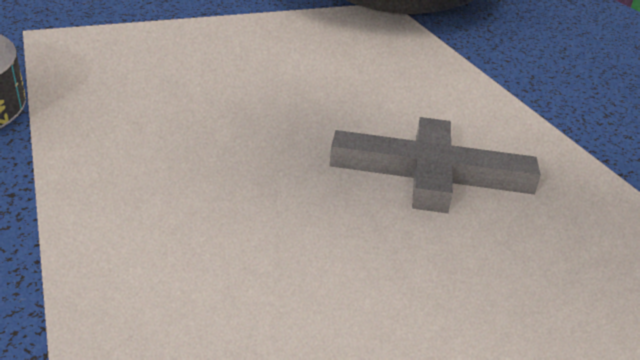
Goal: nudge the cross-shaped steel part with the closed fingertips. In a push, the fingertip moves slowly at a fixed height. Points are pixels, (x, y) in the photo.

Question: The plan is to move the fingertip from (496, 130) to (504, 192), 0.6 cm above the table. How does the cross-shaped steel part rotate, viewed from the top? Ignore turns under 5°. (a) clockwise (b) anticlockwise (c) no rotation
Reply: a
